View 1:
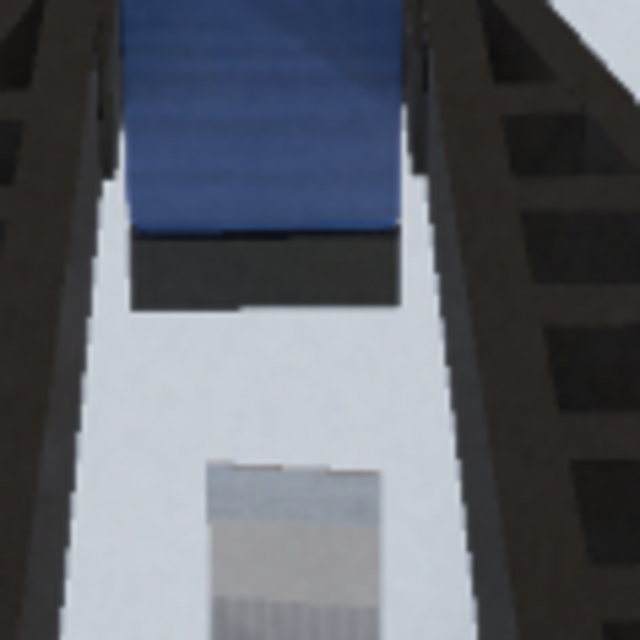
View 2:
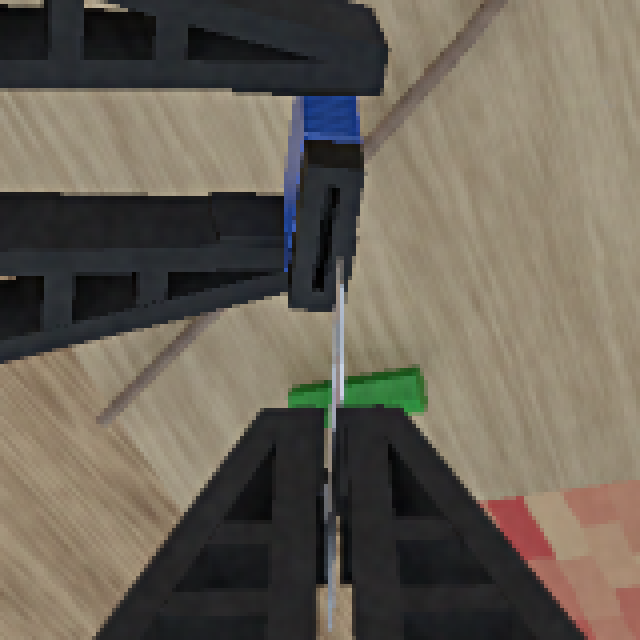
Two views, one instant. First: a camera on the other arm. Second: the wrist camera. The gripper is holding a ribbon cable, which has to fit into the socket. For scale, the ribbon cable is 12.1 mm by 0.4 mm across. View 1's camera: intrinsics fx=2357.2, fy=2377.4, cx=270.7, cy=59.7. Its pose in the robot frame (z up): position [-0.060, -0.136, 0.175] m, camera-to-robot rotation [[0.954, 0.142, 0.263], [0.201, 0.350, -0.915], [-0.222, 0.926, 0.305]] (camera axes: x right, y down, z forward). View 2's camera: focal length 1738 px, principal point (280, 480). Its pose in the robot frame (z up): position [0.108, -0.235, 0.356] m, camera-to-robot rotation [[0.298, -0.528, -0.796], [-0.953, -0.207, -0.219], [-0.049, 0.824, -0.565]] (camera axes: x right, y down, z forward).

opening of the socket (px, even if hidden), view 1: (265, 289)
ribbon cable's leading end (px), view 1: (294, 468)
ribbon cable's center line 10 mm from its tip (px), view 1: (295, 600)
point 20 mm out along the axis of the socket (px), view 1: (269, 552)
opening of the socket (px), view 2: (325, 242)
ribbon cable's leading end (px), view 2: (341, 310)
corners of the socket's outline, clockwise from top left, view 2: (328, 189), (337, 189), (323, 292), (313, 292)
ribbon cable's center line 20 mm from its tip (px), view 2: (334, 449)
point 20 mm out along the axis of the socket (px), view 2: (334, 365)
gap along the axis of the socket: 1.38 cm
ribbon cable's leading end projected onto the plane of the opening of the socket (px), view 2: (334, 227)
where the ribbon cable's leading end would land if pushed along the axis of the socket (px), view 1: (292, 284)
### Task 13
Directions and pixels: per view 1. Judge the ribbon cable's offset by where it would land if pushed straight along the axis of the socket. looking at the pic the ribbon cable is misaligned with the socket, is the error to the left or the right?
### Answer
to the right
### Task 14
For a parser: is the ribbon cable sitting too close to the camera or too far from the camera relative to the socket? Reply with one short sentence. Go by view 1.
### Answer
It is too far from the camera.
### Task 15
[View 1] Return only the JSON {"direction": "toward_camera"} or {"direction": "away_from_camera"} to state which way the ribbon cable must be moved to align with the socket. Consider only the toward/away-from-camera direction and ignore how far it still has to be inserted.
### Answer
{"direction": "toward_camera"}
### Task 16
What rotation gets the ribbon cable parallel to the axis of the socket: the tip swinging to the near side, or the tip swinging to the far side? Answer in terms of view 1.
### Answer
near side
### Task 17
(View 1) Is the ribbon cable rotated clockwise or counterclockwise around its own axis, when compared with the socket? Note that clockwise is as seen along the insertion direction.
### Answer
counterclockwise
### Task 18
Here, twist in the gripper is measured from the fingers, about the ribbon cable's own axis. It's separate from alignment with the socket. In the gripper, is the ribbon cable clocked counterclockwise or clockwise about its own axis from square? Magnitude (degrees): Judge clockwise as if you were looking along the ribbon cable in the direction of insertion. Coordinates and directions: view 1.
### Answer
0°
